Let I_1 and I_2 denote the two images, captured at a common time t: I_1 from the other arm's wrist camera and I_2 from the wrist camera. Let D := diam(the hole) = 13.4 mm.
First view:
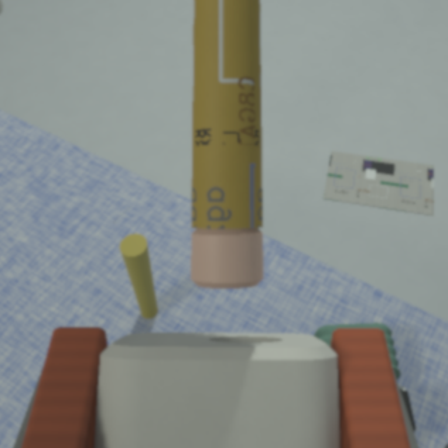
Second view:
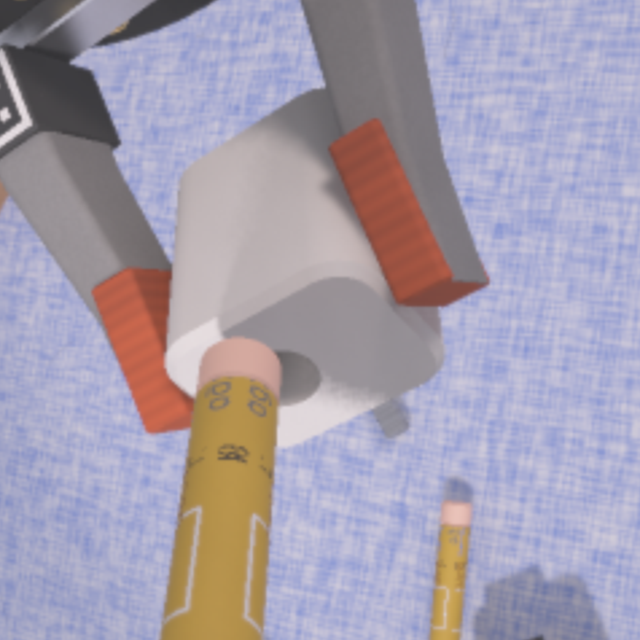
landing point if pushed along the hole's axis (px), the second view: (241, 318)
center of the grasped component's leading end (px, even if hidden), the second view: (240, 364)

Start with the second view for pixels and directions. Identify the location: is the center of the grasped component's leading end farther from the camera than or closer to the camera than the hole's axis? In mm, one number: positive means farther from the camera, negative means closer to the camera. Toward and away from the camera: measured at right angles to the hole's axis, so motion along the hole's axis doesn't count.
-13.6

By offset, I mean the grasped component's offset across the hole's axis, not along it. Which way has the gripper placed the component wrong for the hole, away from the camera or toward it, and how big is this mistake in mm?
Toward the camera, 13.6 mm.
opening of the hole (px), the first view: (245, 339)
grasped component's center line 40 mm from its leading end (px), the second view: (217, 582)
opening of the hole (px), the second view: (279, 379)

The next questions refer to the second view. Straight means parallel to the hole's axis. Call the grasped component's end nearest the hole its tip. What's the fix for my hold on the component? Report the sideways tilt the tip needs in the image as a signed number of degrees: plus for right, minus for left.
-3°

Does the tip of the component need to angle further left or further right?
Further left
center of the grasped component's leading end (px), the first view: (227, 284)

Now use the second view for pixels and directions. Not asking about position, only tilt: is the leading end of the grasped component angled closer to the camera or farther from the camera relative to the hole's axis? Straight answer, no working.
farther
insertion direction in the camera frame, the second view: [0.01, -0.73, 0.68]
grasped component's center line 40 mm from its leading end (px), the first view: (227, 47)
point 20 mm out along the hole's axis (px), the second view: (280, 479)
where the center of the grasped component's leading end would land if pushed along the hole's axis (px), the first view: (226, 347)
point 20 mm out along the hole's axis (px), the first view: (246, 226)

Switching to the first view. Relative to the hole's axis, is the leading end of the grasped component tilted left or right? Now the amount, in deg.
right, 1 degree
